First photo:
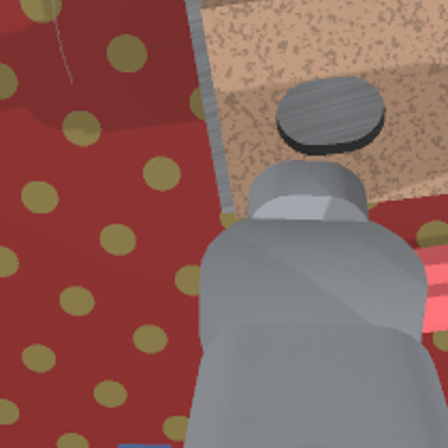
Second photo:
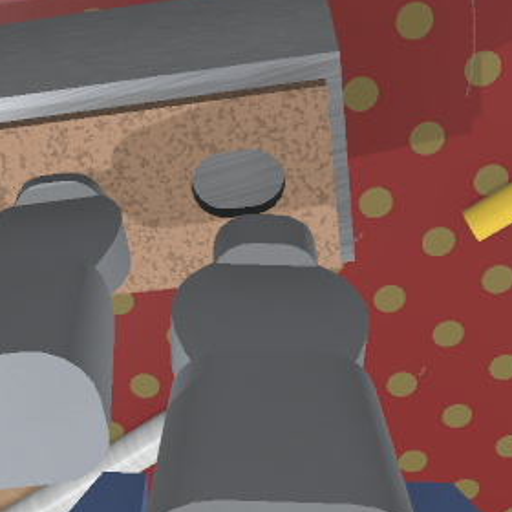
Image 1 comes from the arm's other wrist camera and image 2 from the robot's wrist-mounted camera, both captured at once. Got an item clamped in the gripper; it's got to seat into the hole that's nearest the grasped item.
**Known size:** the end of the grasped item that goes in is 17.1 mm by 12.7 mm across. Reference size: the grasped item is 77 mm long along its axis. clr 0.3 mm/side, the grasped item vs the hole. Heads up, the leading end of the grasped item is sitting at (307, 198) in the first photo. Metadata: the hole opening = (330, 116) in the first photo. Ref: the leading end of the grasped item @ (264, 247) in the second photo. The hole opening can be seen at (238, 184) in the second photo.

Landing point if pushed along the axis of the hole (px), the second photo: (261, 181)
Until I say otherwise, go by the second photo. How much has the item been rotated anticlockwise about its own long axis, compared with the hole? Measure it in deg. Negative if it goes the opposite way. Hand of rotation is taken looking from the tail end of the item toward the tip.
-9.6
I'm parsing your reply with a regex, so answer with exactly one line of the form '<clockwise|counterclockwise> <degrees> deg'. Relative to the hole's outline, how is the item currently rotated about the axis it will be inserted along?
clockwise 9.6 deg
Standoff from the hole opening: 26.4 mm
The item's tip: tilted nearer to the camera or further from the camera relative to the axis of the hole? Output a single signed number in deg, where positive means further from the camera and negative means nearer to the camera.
0.0
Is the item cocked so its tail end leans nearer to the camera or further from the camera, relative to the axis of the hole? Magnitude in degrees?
0.0°
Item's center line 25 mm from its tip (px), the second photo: (267, 326)
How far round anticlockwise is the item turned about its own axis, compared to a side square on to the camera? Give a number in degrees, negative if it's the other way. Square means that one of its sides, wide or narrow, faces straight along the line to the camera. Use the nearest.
-5.4
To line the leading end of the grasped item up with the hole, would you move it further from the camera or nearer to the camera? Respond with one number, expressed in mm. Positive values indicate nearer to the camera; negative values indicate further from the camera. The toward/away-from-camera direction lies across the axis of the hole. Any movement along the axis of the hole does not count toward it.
-0.4
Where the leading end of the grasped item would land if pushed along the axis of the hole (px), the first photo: (303, 120)
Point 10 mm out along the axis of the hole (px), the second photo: (238, 207)
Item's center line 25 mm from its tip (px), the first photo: (311, 291)
